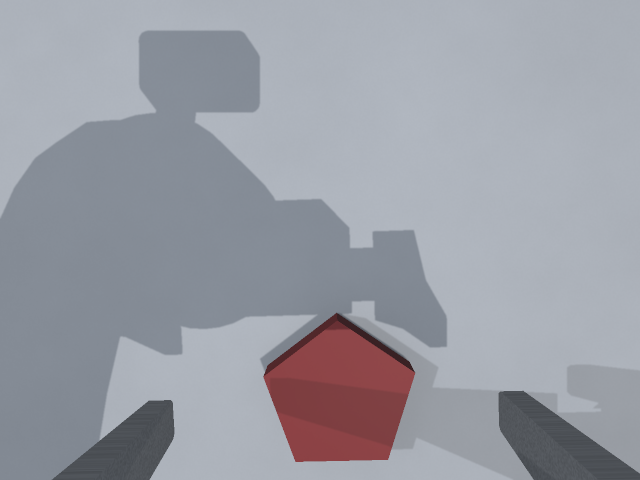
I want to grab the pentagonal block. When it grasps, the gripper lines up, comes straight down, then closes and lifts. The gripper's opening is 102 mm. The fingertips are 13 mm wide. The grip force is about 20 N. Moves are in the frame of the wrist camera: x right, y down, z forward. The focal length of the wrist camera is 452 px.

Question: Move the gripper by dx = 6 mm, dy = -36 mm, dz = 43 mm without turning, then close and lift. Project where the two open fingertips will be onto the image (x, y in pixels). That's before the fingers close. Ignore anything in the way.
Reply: (223, 287) and (472, 279)

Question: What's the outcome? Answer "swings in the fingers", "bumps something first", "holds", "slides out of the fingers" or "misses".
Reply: misses
